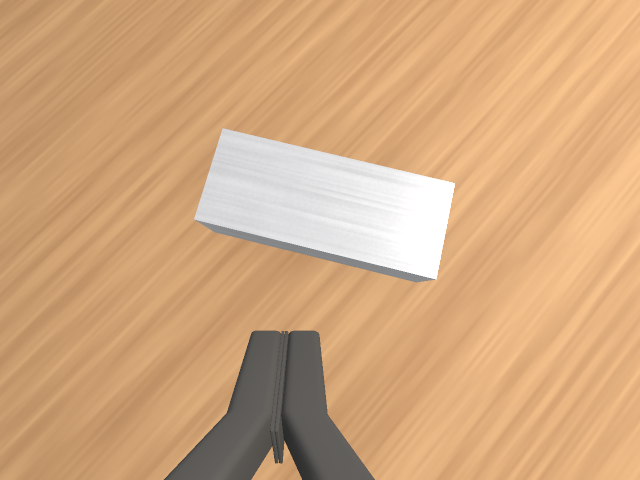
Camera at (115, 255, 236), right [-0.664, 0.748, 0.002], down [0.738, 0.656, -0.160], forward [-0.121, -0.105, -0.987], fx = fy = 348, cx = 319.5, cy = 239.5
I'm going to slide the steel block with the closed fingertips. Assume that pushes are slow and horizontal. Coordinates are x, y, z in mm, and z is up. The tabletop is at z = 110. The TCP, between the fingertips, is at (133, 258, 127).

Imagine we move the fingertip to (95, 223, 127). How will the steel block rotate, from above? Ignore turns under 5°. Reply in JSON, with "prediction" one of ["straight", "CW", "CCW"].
{"prediction": "CW"}
